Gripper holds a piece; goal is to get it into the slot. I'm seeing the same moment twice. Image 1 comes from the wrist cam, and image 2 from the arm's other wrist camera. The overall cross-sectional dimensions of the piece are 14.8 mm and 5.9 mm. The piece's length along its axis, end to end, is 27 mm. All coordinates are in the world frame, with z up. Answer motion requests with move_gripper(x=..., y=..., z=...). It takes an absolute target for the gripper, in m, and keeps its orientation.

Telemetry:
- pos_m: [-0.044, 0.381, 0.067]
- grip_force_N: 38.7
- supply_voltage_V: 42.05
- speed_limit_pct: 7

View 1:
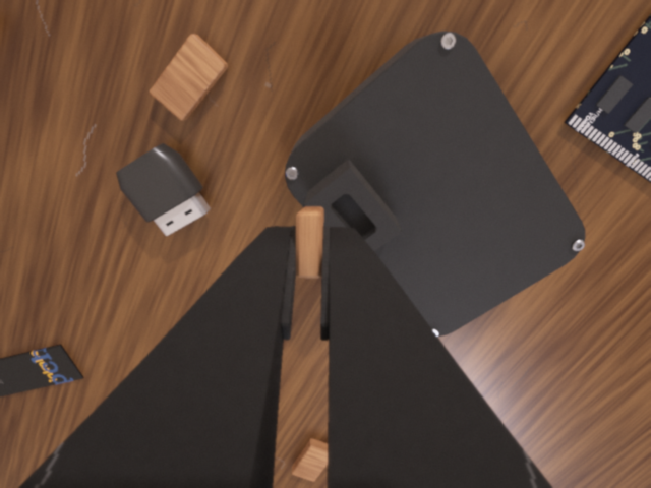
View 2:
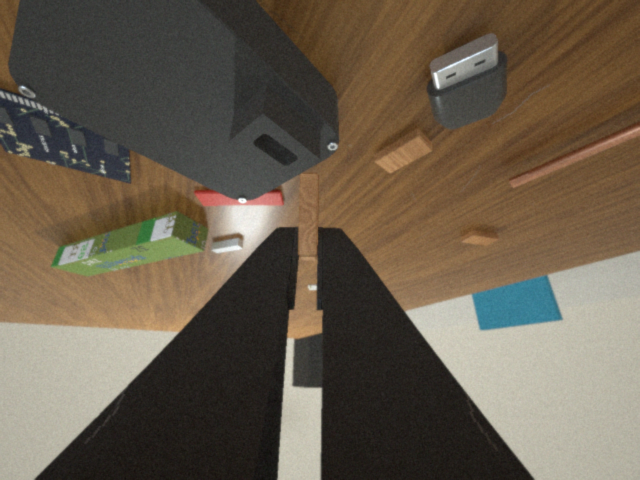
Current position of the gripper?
[-0.044, 0.381, 0.067]
